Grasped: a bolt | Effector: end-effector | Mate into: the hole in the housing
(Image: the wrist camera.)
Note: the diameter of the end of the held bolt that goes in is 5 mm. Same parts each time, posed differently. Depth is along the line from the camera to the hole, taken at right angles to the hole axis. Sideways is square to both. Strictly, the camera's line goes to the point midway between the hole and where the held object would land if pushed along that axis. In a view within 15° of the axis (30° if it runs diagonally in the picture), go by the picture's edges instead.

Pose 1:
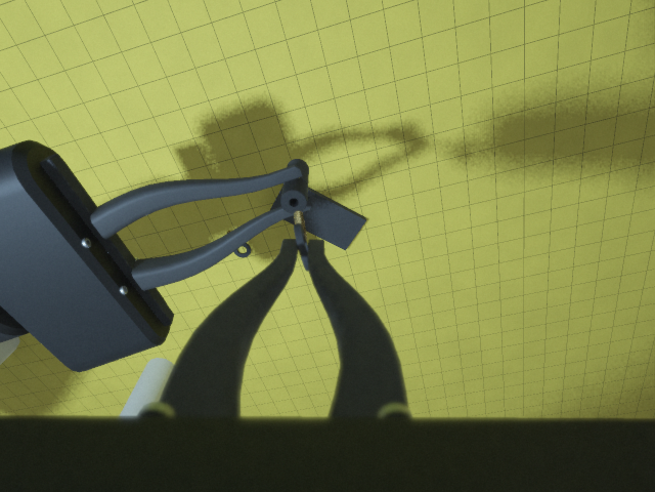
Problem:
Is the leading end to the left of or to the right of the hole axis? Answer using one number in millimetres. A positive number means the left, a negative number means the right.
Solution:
-3.1

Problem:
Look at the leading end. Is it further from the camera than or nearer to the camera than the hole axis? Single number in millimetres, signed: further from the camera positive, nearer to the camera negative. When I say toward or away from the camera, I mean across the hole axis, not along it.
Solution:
-1.3

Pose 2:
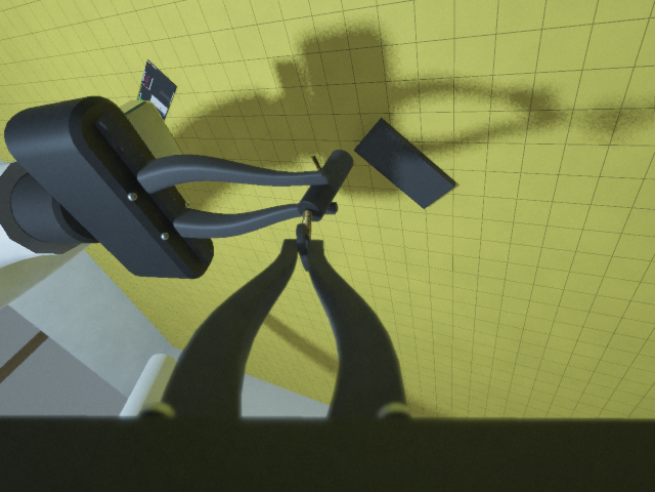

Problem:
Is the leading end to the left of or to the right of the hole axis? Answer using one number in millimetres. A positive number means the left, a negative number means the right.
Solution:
0.4

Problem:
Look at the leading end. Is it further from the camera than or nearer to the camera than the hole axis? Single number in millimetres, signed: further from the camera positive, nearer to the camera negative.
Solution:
-1.0
